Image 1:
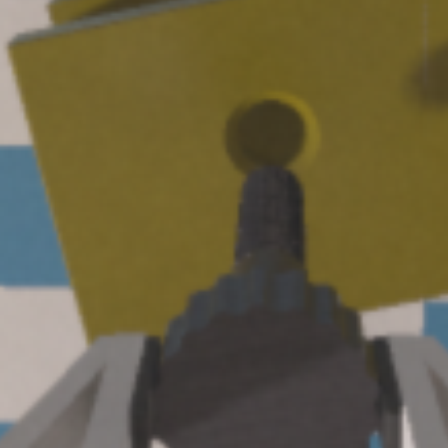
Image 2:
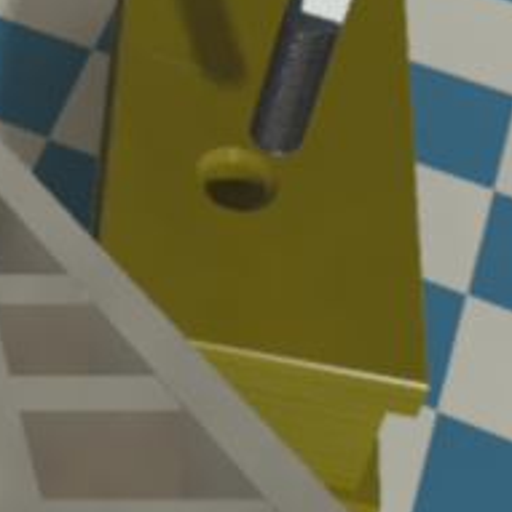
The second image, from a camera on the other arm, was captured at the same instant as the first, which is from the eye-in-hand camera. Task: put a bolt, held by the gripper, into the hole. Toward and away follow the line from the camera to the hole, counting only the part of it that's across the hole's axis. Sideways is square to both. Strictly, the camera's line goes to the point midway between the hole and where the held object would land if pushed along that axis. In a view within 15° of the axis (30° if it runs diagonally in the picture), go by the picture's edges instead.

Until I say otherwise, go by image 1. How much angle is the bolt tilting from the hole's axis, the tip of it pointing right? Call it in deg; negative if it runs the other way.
0.9
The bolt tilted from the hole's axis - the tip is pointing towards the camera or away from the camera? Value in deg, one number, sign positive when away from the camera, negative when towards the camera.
-1.6
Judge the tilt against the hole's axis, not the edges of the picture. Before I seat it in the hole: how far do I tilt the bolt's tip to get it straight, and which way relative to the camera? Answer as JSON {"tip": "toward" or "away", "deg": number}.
{"tip": "away", "deg": 1.6}
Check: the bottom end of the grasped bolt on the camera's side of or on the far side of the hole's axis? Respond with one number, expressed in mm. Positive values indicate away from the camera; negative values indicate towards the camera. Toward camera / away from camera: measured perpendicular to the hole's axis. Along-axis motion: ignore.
3.7
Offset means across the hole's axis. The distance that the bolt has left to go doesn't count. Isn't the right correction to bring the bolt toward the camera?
Yes
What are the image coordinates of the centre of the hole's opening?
(271, 137)
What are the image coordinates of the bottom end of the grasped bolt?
(272, 194)
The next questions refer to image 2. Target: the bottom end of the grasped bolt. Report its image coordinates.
(275, 135)
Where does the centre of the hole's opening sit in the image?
(236, 179)
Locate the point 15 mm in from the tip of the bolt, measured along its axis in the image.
(296, 68)
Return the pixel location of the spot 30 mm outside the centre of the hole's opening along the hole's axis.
(271, 44)
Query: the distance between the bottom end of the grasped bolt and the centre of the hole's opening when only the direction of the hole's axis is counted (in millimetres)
12.1
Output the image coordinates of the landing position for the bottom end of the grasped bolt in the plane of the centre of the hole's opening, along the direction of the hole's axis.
(260, 187)
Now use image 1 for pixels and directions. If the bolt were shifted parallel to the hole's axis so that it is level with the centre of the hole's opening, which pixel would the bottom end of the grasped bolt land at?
(271, 165)
